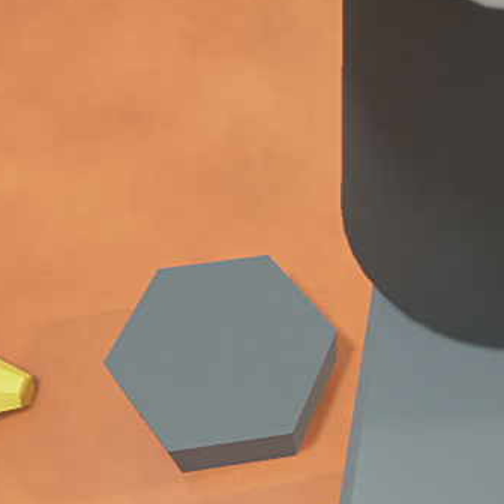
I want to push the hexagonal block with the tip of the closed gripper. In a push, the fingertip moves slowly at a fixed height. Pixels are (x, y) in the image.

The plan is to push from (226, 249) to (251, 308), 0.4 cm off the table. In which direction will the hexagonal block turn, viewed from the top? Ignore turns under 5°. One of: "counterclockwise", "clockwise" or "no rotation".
clockwise
